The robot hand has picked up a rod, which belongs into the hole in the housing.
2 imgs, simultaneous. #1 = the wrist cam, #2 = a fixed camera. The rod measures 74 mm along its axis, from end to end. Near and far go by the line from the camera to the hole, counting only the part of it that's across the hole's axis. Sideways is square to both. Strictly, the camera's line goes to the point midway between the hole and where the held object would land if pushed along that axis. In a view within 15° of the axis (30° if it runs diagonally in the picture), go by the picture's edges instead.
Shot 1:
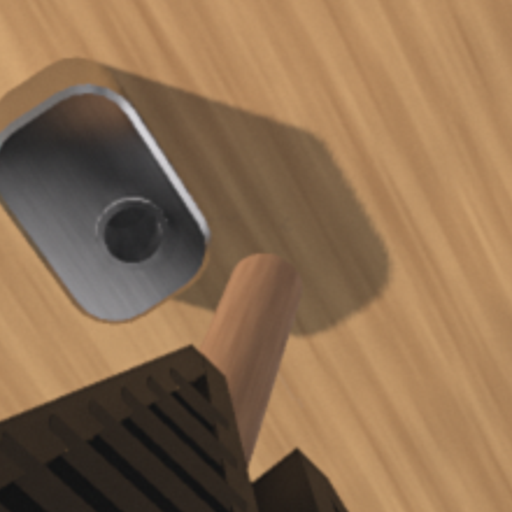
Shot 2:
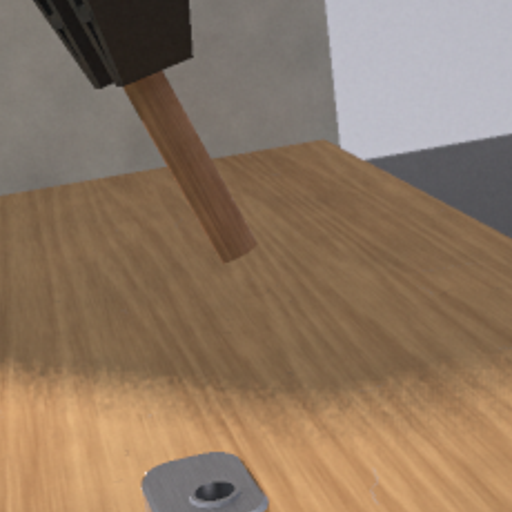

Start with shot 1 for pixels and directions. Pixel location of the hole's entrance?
(132, 235)
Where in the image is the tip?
(266, 287)
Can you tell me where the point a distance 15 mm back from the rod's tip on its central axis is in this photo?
(247, 336)
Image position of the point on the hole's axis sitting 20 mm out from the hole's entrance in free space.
(145, 269)
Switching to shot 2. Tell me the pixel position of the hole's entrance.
(214, 491)
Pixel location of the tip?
(239, 252)
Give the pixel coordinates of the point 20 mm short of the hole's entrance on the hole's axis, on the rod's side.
(203, 419)
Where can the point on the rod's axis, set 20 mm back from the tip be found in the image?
(198, 179)
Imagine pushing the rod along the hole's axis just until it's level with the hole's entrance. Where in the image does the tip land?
(270, 474)
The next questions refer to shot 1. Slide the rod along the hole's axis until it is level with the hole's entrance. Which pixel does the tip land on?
(199, 179)
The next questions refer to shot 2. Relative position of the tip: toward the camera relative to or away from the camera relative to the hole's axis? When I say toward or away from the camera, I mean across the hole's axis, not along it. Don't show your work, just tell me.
away
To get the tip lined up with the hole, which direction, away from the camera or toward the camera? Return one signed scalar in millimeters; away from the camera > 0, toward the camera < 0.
-4.9
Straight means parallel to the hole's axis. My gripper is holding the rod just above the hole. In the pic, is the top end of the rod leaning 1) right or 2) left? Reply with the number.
2
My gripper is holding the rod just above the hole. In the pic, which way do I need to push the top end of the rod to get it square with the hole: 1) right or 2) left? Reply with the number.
1
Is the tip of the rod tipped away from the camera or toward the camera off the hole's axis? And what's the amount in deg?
2 degrees toward
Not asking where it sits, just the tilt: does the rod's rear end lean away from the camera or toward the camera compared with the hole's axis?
away
